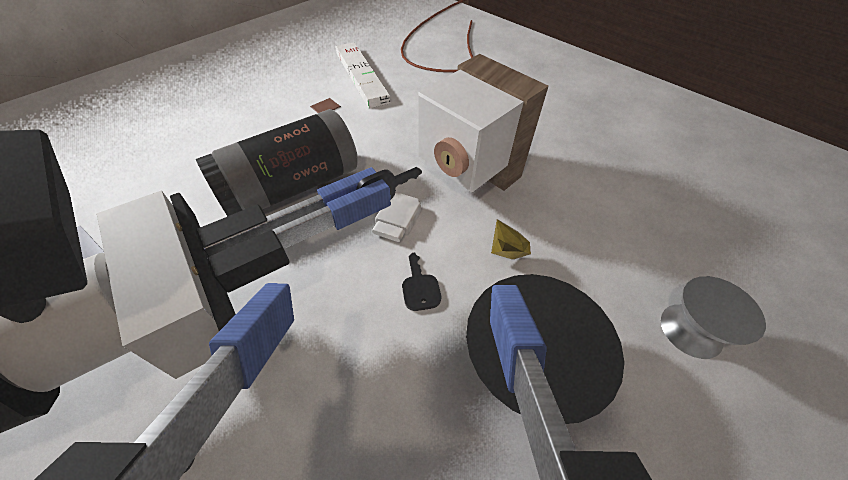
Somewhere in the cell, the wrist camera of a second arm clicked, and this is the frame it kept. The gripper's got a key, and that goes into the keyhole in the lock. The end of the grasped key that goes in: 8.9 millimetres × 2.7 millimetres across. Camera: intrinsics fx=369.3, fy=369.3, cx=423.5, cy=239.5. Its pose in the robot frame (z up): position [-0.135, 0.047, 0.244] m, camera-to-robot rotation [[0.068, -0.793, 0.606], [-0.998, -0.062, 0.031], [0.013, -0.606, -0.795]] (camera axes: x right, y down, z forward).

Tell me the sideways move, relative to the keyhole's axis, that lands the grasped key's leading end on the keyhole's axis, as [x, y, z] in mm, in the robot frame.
[1.6, 1.8, -9.9]
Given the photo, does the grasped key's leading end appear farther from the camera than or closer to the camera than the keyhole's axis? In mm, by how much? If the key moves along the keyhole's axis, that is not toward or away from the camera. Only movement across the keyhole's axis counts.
closer, 9.3 mm
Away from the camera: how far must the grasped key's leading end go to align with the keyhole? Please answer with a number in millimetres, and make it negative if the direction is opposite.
9.3
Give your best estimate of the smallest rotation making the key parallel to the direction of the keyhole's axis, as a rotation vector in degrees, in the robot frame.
[-1, -1, 10]
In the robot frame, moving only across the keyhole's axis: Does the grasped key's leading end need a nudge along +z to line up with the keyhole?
no
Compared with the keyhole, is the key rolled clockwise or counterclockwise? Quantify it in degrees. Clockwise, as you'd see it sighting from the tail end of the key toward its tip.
Can't tell exactly from this view: somewhere between 26° clockwise and 8° counterclockwise. I'd look again from closer, or from another side.
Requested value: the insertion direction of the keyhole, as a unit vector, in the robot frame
[0.75, -0.66, 0.00]
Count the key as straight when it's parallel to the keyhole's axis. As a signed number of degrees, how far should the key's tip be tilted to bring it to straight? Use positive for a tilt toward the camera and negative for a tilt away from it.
-6°
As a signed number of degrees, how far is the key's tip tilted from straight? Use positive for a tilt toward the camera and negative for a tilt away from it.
+6°
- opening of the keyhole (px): (447, 159)
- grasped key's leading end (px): (420, 171)
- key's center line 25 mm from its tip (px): (390, 184)
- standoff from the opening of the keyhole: 31.6 mm
